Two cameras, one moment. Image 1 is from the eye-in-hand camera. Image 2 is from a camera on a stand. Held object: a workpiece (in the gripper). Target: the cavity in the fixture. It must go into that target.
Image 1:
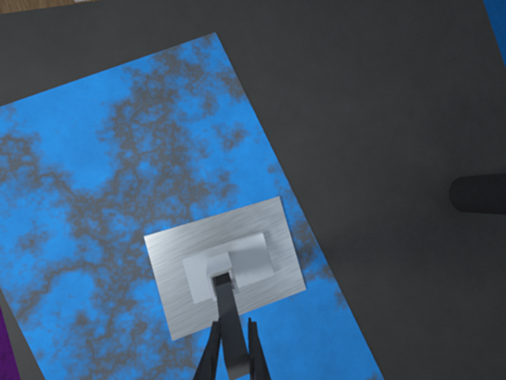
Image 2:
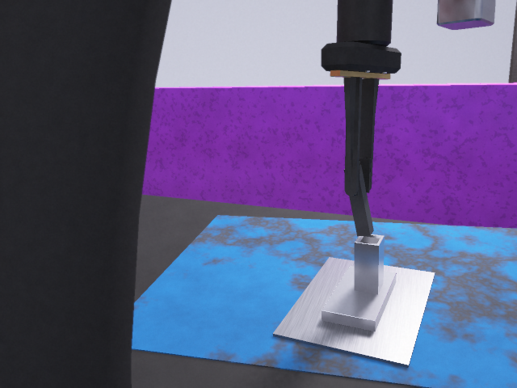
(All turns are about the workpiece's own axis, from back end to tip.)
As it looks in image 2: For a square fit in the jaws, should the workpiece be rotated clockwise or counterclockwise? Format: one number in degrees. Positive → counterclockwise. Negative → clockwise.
-14
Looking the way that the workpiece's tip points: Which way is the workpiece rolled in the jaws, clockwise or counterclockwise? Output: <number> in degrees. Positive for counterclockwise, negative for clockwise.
14
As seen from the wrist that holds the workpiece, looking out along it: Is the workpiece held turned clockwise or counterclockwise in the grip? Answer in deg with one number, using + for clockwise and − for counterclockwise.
-14
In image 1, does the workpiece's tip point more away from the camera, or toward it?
away
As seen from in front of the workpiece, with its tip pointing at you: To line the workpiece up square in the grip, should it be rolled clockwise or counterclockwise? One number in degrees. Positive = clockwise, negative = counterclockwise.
-14
